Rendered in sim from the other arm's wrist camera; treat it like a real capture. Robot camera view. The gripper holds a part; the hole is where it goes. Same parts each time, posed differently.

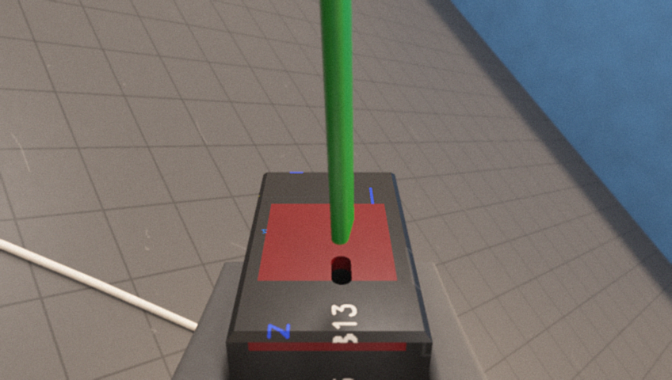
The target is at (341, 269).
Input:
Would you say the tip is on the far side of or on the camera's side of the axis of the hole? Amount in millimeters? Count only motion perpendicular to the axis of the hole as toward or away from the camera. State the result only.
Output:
6 mm to the camera's side
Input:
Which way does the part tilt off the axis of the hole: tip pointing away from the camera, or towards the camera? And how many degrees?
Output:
10° away
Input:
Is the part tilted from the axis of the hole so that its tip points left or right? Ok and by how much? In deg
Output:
2° right
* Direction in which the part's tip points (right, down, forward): [0.04, 0.78, 0.62]

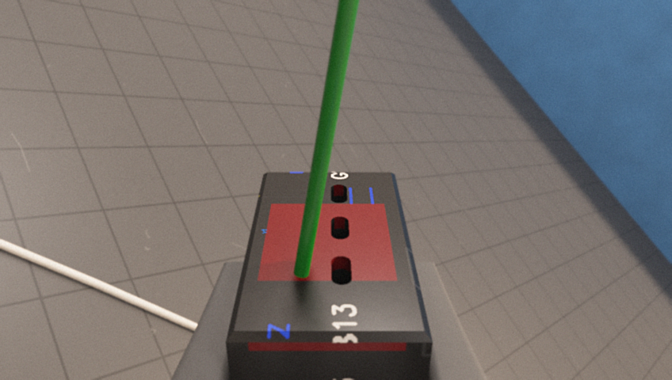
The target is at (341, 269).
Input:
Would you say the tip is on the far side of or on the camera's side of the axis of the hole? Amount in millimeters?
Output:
0 mm
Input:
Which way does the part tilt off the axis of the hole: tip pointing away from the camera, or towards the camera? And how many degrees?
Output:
0°
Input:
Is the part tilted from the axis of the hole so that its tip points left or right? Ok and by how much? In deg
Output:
9° left
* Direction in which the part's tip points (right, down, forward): [-0.16, 0.86, 0.48]

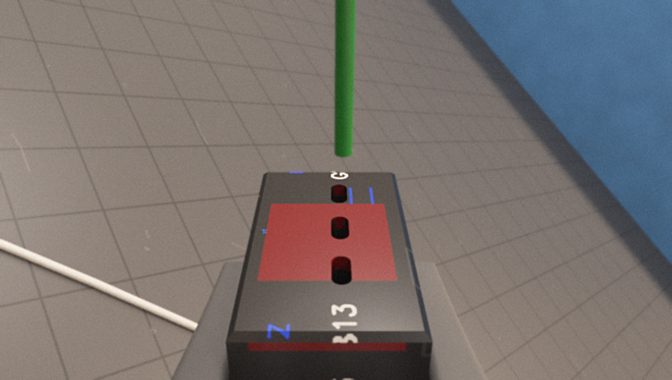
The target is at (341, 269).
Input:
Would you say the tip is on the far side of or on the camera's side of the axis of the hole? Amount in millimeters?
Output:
0 mm
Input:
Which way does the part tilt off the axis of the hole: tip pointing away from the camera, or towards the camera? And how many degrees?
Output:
0°
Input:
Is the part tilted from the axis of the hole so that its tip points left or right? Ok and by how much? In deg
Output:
0°
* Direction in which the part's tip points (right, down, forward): [0.00, 0.88, 0.48]

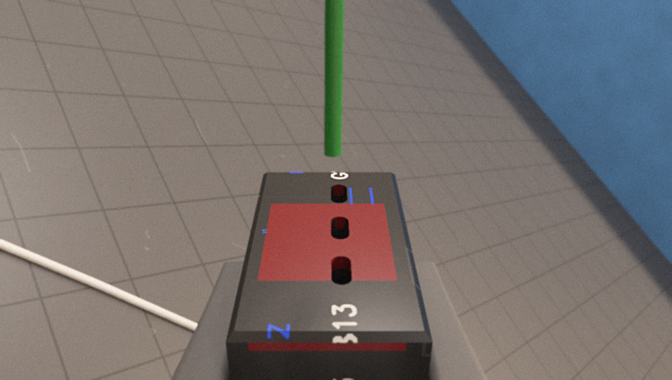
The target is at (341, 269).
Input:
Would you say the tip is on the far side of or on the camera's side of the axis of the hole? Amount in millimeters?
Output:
3 mm to the far side
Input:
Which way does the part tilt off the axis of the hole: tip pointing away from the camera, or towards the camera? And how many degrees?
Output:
6° towards
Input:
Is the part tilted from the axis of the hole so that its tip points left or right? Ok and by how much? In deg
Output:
0°
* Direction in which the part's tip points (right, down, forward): [-0.01, 0.92, 0.40]

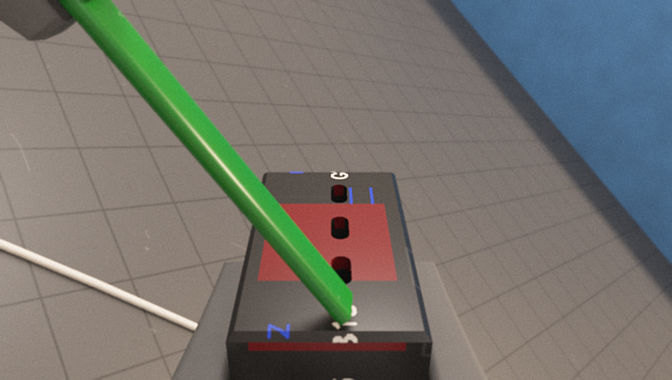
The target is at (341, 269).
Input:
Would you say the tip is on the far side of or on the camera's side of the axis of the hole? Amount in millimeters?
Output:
13 mm to the camera's side
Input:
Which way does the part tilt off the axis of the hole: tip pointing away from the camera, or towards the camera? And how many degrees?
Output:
2° towards
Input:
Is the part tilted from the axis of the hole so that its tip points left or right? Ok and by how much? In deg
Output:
35° right
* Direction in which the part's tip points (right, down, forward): [0.57, 0.74, 0.36]

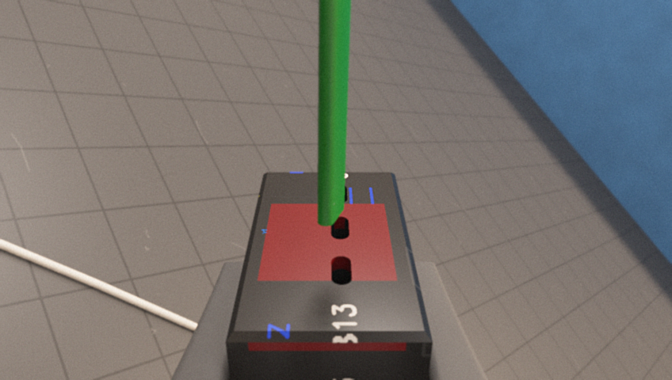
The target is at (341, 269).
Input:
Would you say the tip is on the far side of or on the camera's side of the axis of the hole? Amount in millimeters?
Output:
1 mm to the camera's side
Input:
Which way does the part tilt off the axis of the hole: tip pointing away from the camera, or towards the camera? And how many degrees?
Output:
0°
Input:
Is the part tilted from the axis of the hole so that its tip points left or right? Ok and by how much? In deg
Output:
1° left
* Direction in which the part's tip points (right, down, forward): [-0.02, 0.88, 0.48]

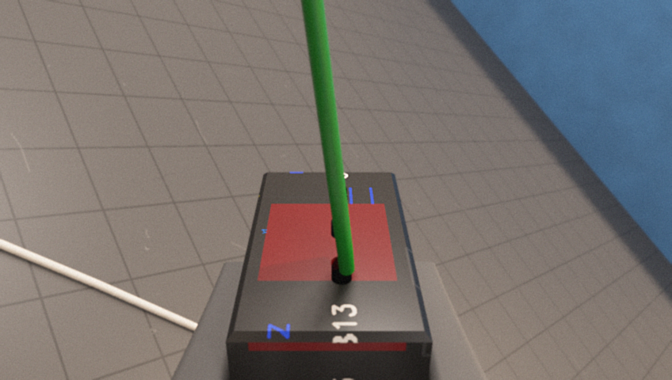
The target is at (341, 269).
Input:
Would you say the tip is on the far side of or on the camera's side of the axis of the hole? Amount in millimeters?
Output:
1 mm to the far side
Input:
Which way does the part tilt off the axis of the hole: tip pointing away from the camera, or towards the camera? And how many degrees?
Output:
7° away
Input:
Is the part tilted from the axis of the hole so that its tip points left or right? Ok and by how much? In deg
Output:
6° right
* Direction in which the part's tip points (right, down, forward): [0.11, 0.81, 0.58]

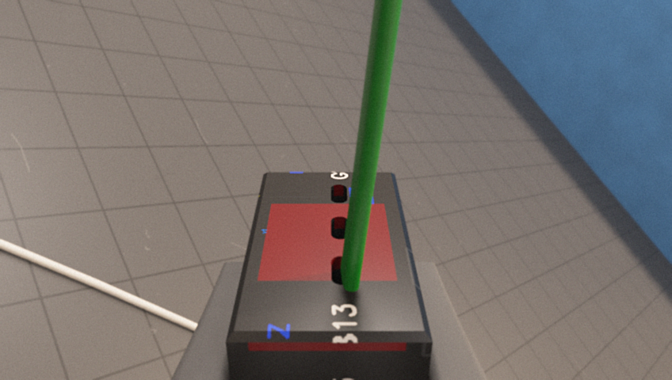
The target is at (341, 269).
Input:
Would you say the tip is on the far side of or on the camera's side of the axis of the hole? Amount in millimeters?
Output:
4 mm to the camera's side
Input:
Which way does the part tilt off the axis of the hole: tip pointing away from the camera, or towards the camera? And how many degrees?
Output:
0°
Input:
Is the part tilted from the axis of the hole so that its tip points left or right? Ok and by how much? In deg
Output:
5° left
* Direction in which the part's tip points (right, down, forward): [-0.09, 0.87, 0.49]
